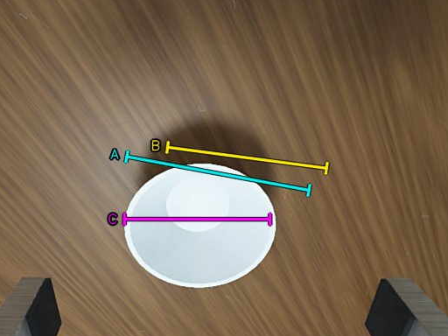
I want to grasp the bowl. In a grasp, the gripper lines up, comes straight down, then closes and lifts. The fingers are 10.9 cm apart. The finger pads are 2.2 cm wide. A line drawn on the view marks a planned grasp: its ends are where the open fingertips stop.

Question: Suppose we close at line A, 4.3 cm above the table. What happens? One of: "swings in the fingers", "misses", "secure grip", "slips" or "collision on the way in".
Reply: misses
